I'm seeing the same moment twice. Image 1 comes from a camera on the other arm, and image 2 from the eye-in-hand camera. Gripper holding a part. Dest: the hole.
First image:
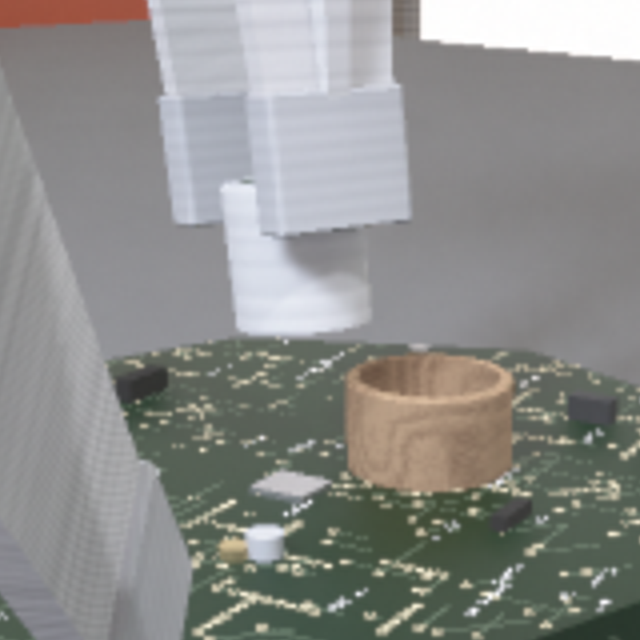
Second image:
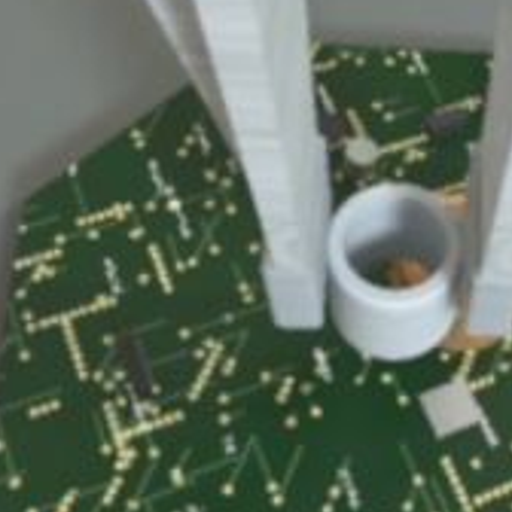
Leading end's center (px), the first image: [304, 322]
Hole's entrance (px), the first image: [429, 376]
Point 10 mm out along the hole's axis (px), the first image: [429, 314]
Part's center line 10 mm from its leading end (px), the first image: [298, 259]
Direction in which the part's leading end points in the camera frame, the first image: [0.05, 0.93, 0.36]
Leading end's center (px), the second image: [393, 300]
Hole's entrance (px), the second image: [470, 255]
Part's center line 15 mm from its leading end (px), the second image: [394, 262]
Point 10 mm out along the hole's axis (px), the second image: [481, 230]
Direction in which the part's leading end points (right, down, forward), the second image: [0.01, 0.46, 0.89]
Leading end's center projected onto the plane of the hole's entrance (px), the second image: [388, 317]
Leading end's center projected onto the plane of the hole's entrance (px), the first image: [306, 366]

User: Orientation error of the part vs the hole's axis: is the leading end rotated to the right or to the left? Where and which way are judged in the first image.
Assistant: Right

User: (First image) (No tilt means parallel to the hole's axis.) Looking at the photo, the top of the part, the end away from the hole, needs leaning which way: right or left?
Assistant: right

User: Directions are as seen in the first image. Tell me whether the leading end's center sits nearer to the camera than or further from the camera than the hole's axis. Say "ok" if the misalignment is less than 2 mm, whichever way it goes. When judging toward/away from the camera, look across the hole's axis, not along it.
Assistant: Further

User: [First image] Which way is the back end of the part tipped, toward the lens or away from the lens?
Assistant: Away from the lens
